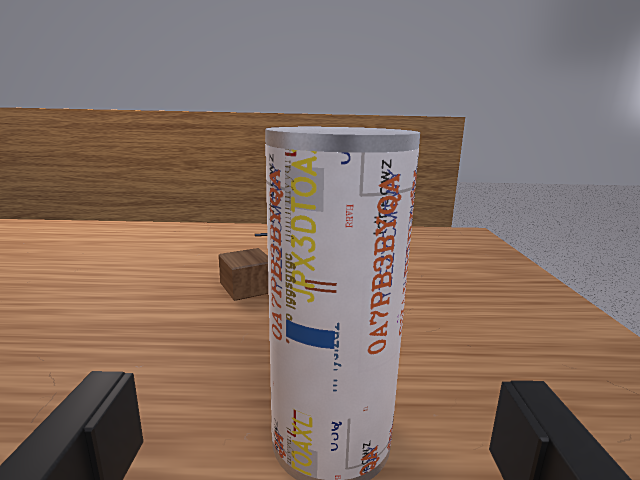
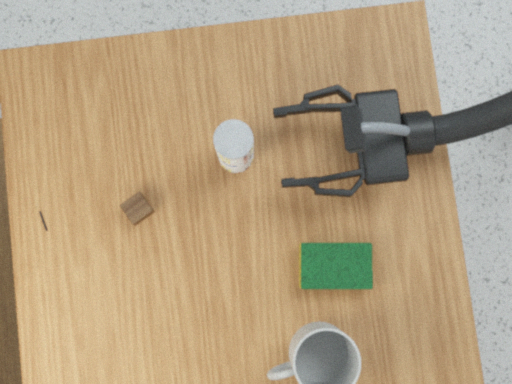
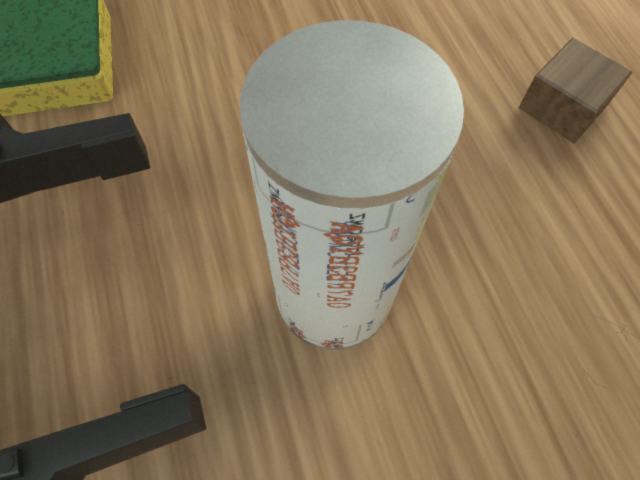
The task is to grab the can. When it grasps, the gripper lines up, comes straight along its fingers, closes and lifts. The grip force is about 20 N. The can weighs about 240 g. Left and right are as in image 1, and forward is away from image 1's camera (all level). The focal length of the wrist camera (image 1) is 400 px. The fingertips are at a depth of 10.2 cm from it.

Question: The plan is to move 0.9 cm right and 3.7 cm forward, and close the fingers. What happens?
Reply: A finger catches its edge, and pushes it aside.

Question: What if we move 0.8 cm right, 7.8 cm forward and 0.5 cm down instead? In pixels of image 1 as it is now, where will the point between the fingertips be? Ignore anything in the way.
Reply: [336, 295]
